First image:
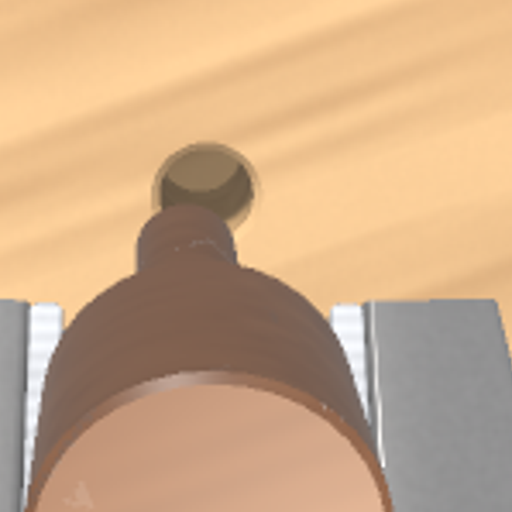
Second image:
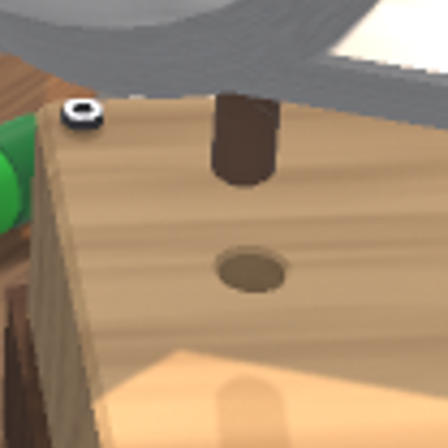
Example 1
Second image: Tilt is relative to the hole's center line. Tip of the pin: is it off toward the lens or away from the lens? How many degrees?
Away from the lens, 2°
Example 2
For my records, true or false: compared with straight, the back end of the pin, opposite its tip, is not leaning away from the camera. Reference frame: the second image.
True
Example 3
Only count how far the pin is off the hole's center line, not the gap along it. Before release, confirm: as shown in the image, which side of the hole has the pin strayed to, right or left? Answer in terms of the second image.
Left
